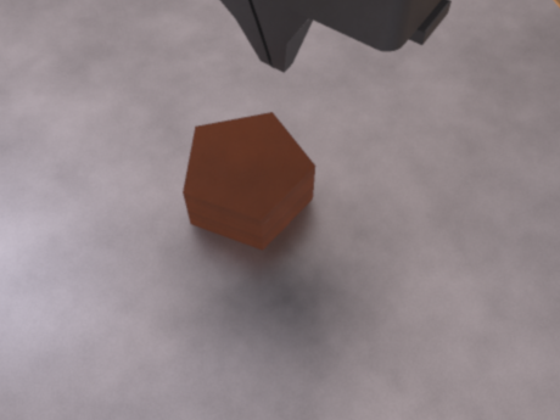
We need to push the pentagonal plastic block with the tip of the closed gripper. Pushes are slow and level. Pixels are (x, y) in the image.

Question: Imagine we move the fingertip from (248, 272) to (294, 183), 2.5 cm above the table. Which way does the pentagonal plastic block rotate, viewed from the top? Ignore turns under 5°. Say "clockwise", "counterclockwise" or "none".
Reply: counterclockwise
